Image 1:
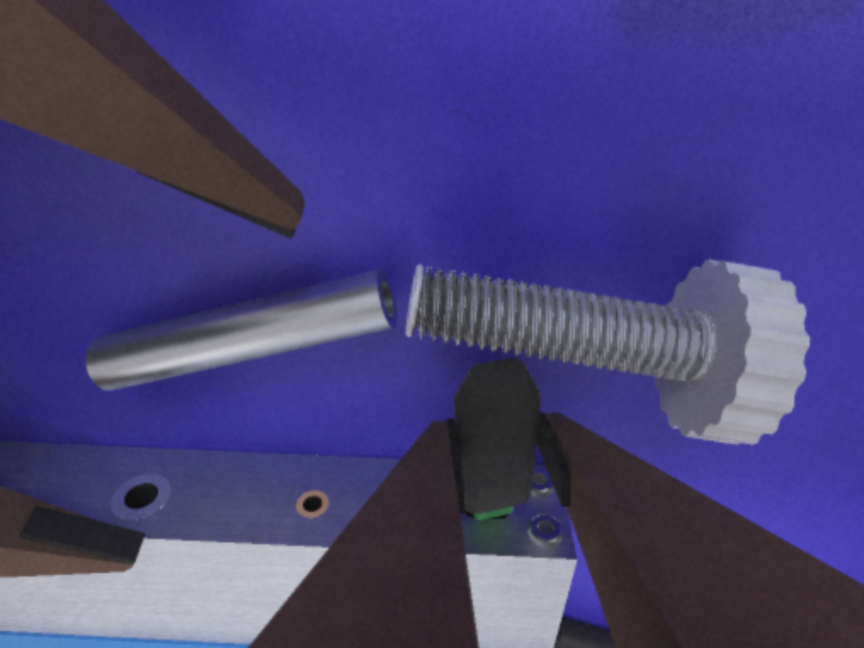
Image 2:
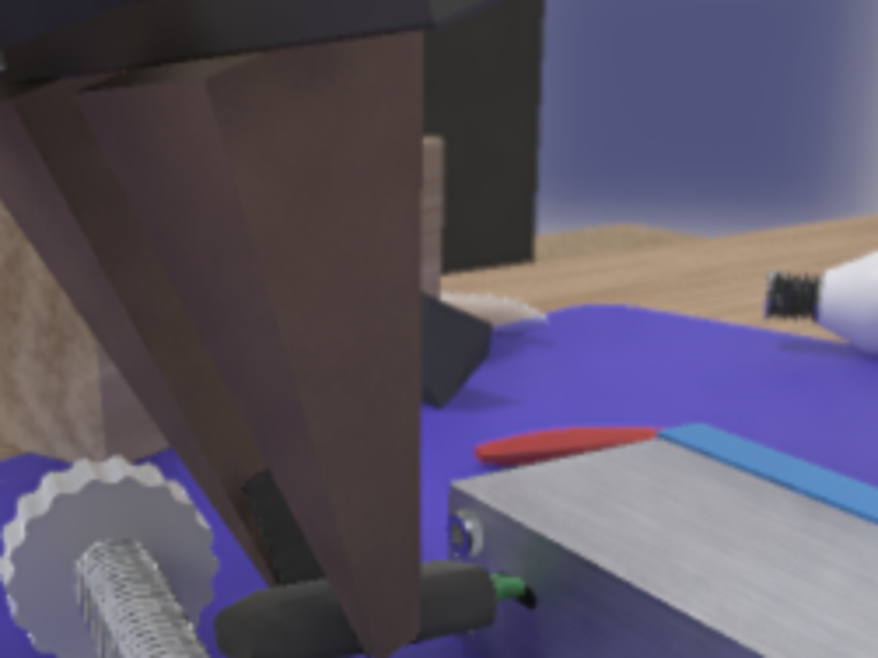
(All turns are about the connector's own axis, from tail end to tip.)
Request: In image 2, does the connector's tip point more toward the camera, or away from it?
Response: away
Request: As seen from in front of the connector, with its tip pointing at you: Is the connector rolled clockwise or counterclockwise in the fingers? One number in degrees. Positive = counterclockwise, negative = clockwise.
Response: -10
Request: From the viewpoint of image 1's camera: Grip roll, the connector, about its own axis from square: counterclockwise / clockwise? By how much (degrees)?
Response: 10° counterclockwise
